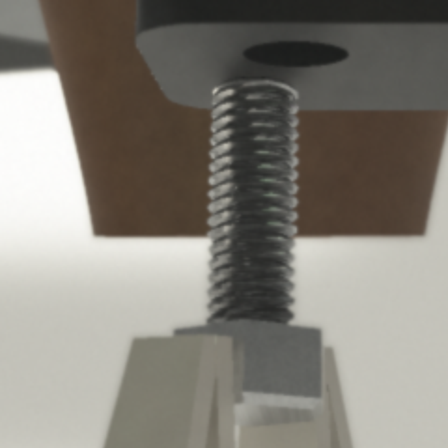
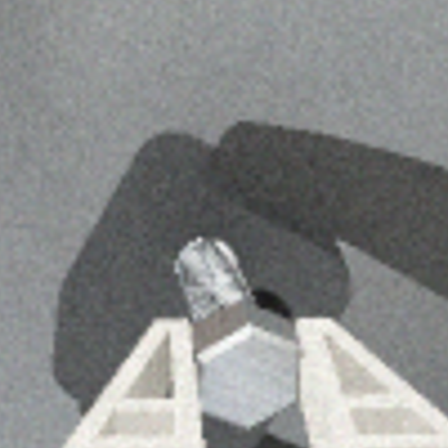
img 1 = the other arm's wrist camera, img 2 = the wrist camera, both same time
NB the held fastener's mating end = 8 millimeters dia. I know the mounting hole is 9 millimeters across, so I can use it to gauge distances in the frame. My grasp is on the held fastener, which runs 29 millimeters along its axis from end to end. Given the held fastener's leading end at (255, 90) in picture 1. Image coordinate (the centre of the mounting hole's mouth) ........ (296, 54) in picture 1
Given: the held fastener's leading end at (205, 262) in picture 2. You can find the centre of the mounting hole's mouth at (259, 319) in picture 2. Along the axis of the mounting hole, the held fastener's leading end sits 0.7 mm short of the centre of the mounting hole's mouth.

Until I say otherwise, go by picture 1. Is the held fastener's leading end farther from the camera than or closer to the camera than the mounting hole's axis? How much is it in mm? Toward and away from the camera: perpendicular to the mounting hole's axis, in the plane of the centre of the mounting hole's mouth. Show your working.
Picture 1: leading end at (255, 90), mounting hole at (296, 54)
Picture 2: leading end at (205, 262), mounting hole at (259, 319)
Let g be the gap along the axis, d the offset away from picture 1's camera, and s the offset to the right in picture 1
s ≈ -3.5 mm
In picture 1 it looks 3.4 mm out along the axis: 0.97 g + 0.25 d = 3.4
In picture 2 it looks -8.8 mm out along the axis: 0.45 g - 0.62 d + 0.64 s = -8.8
Solving: g = 0.7 mm, d = 11.1 mm
Answer: 11.1 mm farther
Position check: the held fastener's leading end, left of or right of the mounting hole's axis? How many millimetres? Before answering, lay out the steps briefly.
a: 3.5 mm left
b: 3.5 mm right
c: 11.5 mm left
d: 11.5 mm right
Leading end at (255, 90), mounting hole at (296, 54)
Gap along the axis ≈ 0.7 mm
Pushed straight in, it lands at (255, 83)
Its miss has a component of 40.2 px left
Scale that way ≈ 11.41 px/mm
Offset = 40.2 / 11.41 = 3.5 mm
Answer: a
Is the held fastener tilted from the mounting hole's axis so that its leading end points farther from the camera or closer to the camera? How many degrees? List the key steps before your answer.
If it were straight, the held fastener would be seen about 77° from end-on
It's seen about 69° from end-on
Its tail end leans 77 - 69 = 8° closer to the camera, so its leading end points farther from the camera
Answer: 8 degrees farther
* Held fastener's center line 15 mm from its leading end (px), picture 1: (252, 250)
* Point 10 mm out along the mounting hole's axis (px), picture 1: (295, 171)
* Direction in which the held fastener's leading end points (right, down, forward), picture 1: [0.00, -0.94, 0.35]
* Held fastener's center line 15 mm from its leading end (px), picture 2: (226, 319)
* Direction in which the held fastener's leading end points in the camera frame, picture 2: [-0.13, -0.41, 0.90]
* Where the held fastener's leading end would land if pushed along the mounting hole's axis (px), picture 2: (204, 260)
